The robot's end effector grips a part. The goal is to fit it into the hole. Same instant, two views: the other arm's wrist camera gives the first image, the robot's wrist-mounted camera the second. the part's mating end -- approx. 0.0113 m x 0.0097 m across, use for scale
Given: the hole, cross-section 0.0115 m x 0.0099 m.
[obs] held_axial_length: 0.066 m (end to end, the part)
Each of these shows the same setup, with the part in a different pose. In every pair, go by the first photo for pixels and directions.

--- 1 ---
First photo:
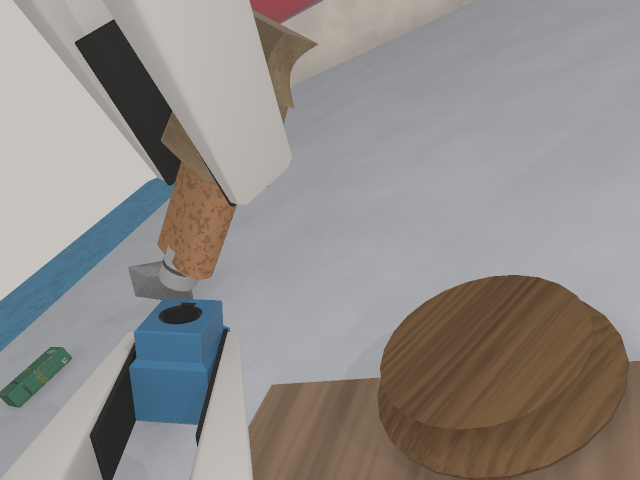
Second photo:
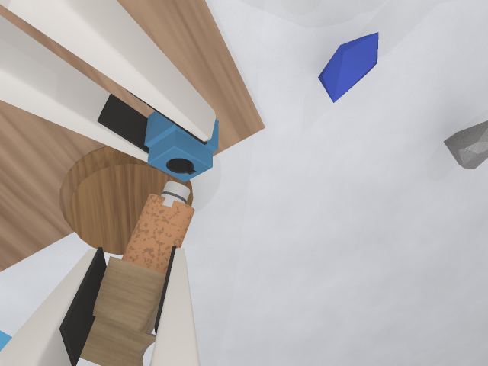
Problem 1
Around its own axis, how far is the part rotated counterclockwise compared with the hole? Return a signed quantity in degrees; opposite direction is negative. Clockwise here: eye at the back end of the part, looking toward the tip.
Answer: -42
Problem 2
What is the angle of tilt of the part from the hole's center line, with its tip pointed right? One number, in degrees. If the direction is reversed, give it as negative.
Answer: -18
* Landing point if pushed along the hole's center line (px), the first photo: (180, 314)
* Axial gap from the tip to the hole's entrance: 9.5 mm

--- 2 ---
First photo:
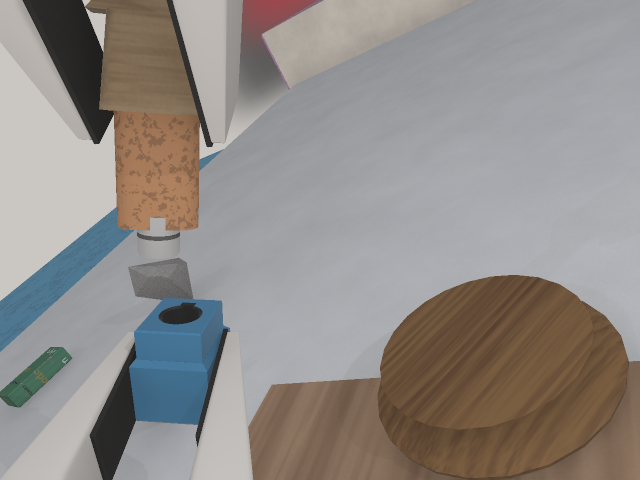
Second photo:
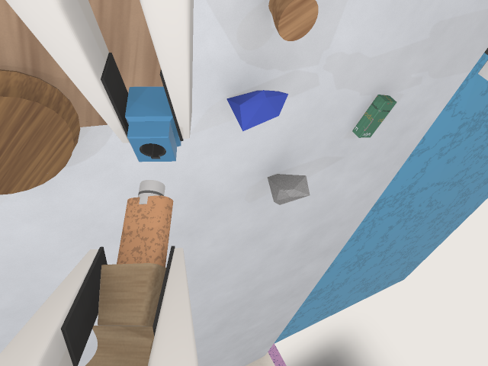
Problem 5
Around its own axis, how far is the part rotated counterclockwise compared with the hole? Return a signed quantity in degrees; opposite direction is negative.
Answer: 19
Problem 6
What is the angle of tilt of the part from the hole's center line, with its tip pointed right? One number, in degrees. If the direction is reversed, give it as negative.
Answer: -4
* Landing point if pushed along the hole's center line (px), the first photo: (165, 321)
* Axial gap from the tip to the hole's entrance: 18.3 mm

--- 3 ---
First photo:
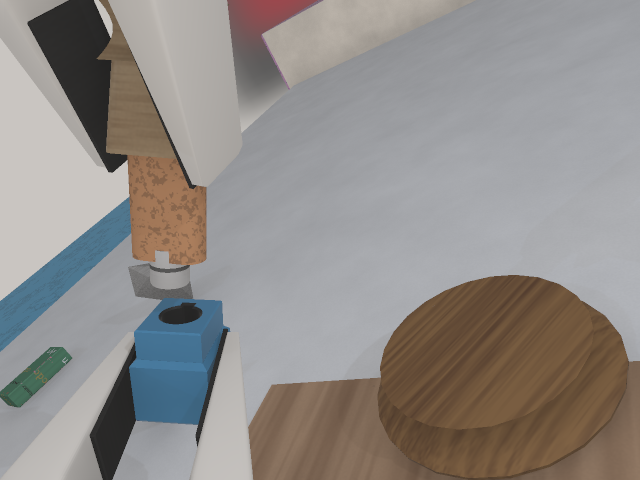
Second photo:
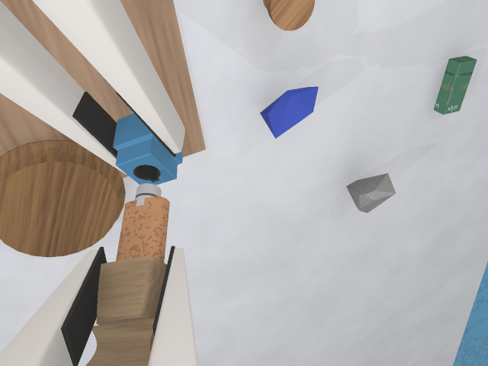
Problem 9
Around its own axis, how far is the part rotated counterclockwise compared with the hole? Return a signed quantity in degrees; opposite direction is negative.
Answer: -2
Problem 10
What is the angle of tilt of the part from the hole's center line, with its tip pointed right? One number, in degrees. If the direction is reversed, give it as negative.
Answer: -3
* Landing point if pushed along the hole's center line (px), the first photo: (173, 314)
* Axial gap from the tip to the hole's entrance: 9.0 mm

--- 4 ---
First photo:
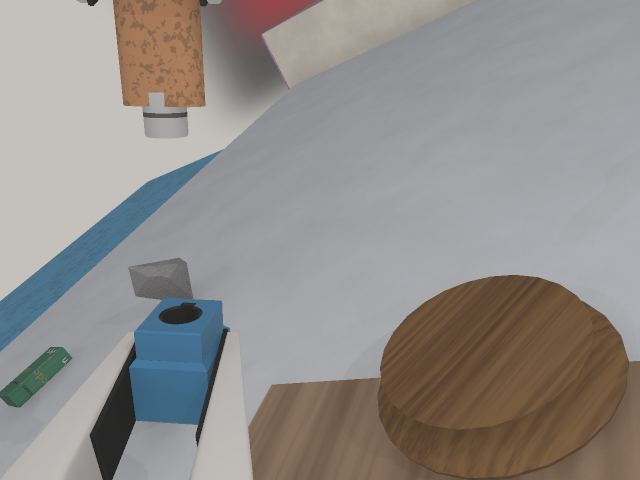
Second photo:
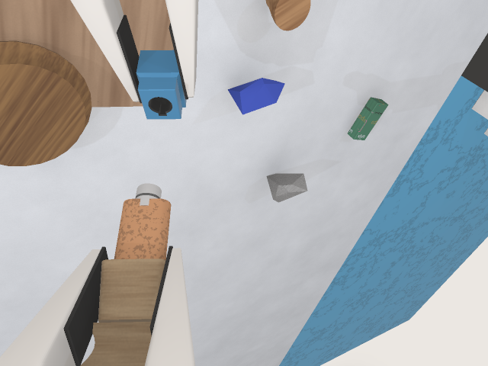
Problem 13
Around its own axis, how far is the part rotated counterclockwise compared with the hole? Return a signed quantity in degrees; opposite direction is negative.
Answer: 0
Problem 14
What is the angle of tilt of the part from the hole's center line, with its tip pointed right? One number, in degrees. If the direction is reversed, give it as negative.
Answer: 0
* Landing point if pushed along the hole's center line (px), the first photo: (180, 314)
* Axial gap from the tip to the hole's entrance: 45.6 mm

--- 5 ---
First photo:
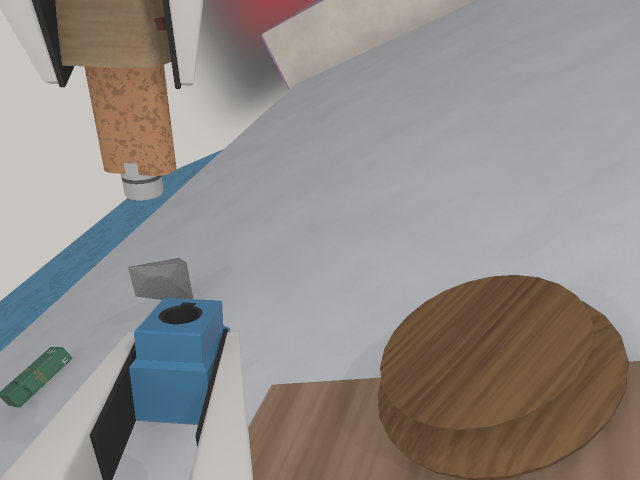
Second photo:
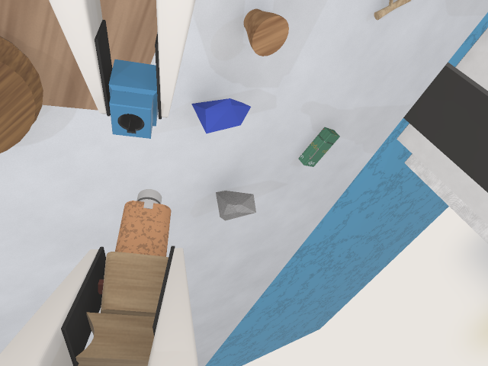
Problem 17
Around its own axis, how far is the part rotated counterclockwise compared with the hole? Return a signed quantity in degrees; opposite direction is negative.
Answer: -3
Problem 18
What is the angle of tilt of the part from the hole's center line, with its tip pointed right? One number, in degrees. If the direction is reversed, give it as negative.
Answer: 3
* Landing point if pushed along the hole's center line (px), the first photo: (153, 296)
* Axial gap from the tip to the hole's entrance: 29.3 mm

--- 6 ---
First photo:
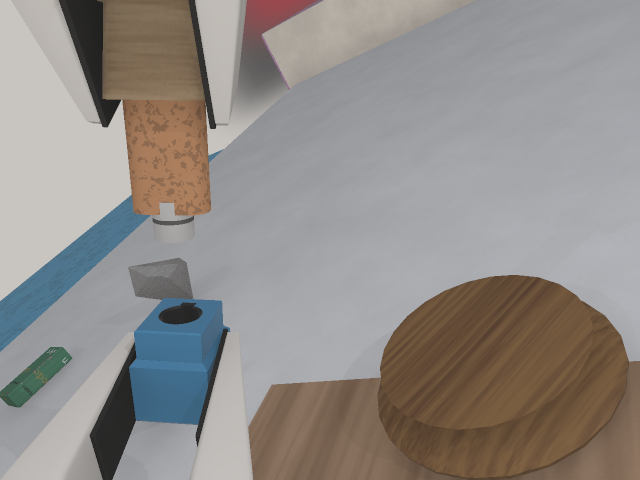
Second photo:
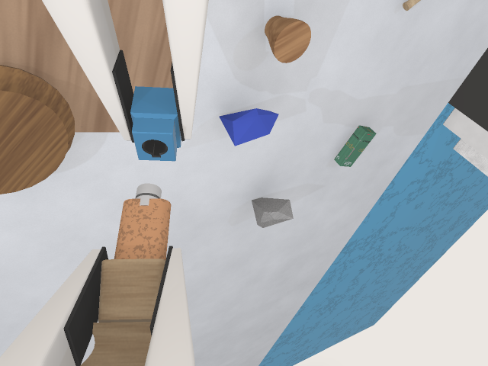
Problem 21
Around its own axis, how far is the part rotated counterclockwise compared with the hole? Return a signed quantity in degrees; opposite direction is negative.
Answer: 5
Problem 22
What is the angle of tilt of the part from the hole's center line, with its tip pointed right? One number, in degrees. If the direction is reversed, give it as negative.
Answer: 0
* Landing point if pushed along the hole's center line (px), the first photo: (180, 314)
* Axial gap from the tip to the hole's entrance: 21.0 mm
